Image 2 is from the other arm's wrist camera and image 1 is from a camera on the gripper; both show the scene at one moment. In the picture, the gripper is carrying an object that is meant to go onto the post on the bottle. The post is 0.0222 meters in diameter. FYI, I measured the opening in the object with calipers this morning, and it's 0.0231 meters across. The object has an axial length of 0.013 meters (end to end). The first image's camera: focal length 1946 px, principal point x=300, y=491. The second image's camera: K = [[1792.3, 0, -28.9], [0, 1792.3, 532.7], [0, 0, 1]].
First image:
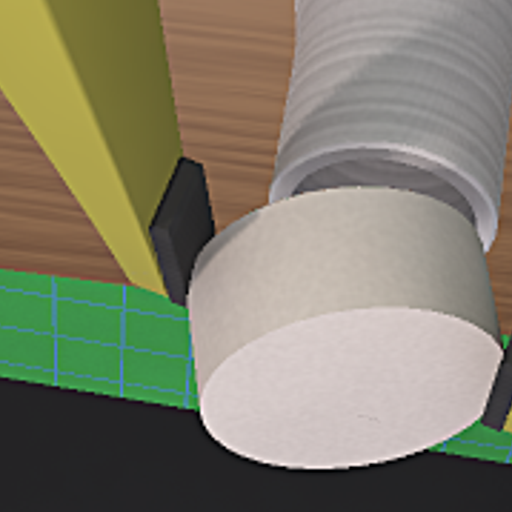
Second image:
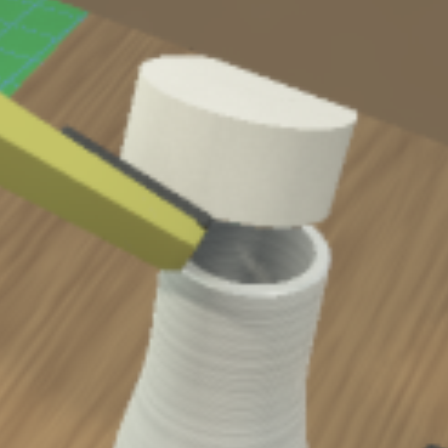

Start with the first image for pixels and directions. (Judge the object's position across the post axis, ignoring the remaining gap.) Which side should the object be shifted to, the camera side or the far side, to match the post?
The far side, 3.4 mm.

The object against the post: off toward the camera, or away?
toward the camera

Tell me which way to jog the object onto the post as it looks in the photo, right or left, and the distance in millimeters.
Right, 3.6 millimeters

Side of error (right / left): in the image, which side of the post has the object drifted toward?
Left

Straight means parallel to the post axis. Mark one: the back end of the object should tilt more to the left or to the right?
left

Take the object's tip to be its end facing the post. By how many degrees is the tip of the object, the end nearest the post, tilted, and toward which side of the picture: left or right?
15° to the left

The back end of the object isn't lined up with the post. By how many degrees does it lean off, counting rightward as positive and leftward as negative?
+15°
